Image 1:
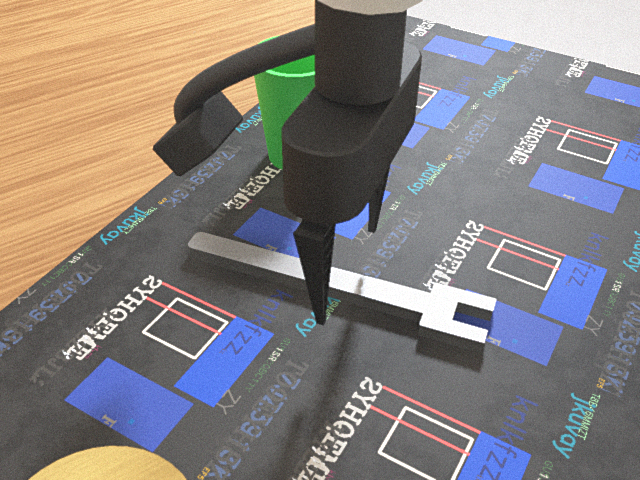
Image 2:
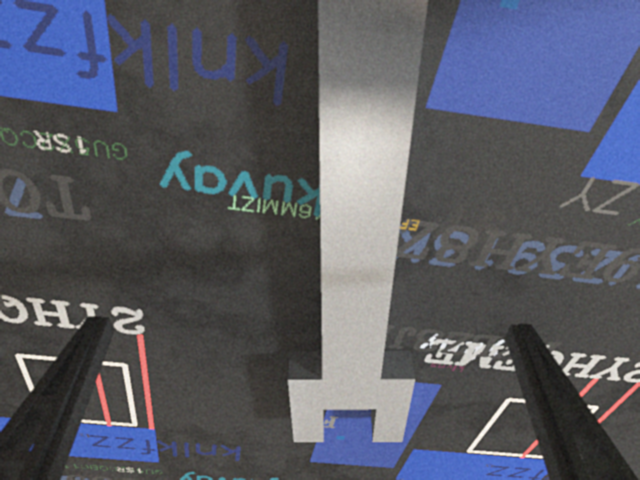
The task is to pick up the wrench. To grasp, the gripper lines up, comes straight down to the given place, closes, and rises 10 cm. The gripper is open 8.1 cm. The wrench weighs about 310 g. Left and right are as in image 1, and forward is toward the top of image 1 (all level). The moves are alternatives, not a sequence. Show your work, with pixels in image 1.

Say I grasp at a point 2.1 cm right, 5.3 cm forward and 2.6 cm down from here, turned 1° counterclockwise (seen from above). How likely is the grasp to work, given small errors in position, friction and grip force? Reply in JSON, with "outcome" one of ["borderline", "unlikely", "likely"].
Open fingertips: (354, 285) and (392, 211)
Their height above the table: 0.2 cm
Way in: a finger hits the wrench at (352, 276).
Answer: {"outcome": "unlikely"}

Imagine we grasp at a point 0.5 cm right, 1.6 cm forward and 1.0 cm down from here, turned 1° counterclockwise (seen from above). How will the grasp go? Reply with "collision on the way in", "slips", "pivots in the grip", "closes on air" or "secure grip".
Open fingertips: (331, 310) and (375, 227)
Their height above the table: 1.9 cm
Way in: clear.
Between the pads: nothing. They close 0.9 cm short of it.
Answer: closes on air

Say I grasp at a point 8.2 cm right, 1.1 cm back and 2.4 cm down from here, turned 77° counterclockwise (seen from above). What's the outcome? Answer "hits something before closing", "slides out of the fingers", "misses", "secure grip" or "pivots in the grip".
Open fingertips: (422, 285) and (540, 343)
Their height above the table: 0.4 cm
Way in: clear.
The fingers overlap it by 0.6 cm from their tips.
Width at the pads: 4.0 cm
Once gripped, the pads press on it head-on.
Weight: about 310 g
Center of mass: (345, 286), 7.3 cm horizontally from the middle of where it's gripped
The pads can hold that.
Answer: secure grip

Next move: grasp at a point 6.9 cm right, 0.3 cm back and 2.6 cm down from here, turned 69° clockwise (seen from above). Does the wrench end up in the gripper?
Open fingertips: (392, 303) and (521, 307)
Their height above the table: 0.3 cm
Way in: a finger hits the wrench at (392, 294).
Answer: No

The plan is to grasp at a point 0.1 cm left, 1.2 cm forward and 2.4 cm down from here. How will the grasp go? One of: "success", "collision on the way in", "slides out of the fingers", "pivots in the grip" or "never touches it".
Open fingertips: (320, 330) and (365, 246)
Their height above the table: 0.5 cm
Way in: clear.
The fingers overlap it by 0.5 cm from their tips.
Width at the pads: 1.6 cm
Once gripped, the pads press on it head-on.
Weight: about 310 g
Center of mass: (345, 286), 0.1 cm horizontally from the middle of where it's gripped
The pads can hold that.
Answer: success

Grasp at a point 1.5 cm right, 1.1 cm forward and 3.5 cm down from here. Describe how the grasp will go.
Open fingertips: (347, 343) and (389, 260)
Their height above the table: -0.7 cm
Way in: a finger hits the table at (392, 254).
Answer: A finger hits the table on the way in.
